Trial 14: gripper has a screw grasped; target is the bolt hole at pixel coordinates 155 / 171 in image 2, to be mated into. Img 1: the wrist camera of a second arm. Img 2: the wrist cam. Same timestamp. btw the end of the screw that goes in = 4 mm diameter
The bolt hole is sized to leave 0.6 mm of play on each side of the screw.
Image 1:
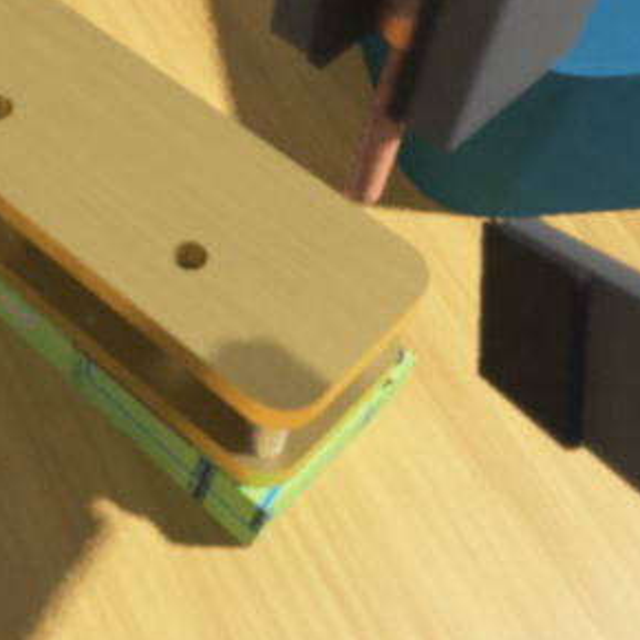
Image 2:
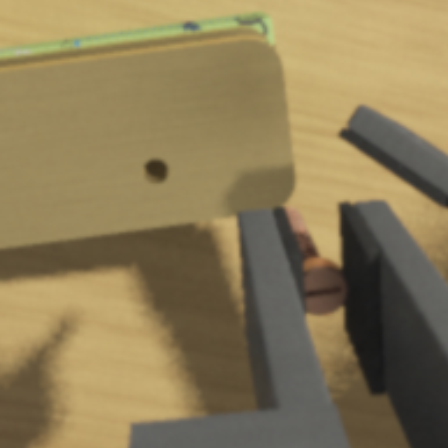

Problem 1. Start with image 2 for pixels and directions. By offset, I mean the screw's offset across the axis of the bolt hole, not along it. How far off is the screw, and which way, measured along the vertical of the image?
1 mm toward the top

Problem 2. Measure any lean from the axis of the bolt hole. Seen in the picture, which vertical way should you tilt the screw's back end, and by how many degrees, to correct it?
Up, 2.2°

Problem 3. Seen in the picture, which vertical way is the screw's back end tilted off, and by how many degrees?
Down, 2.2°

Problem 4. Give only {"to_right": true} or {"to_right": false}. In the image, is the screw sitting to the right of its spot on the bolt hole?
{"to_right": true}

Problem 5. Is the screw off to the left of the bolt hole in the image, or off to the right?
It's off to the right.

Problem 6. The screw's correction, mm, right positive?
-23 mm

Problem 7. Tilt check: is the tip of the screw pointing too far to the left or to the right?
left
